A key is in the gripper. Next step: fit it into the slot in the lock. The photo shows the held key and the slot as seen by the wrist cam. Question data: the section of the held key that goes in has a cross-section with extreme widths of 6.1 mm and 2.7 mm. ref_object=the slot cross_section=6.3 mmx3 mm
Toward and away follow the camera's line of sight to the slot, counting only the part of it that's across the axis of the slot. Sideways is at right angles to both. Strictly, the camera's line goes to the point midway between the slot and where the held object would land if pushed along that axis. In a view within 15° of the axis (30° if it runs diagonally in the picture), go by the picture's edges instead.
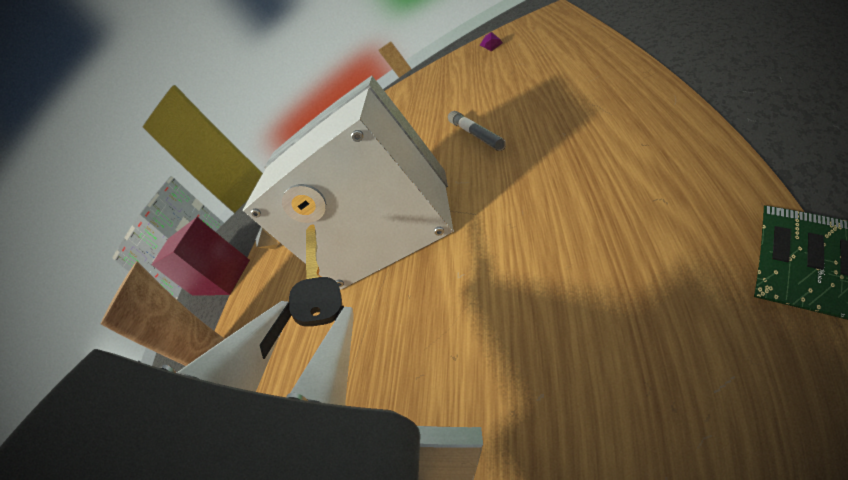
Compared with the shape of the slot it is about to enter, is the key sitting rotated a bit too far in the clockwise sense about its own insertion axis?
Yes
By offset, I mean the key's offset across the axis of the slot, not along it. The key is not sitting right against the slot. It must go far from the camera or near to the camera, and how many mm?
Near to the camera, by 3.8 mm.
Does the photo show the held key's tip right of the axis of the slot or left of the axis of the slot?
right
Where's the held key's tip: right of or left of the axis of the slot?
right
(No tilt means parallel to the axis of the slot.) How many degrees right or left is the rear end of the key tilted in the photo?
11.2° right.
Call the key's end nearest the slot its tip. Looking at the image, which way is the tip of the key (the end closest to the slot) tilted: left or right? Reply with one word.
left
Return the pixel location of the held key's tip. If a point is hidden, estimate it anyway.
(312, 226)
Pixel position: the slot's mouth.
(303, 205)
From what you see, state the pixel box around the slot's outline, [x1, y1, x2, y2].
[297, 199, 310, 210]
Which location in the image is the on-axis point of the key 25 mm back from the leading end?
(313, 266)
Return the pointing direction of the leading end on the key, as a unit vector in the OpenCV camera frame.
[-0.24, -0.69, 0.69]
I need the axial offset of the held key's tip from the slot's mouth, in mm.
8.6
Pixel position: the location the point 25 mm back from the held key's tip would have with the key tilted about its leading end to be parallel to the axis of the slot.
(302, 265)
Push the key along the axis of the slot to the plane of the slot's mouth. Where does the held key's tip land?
(315, 215)
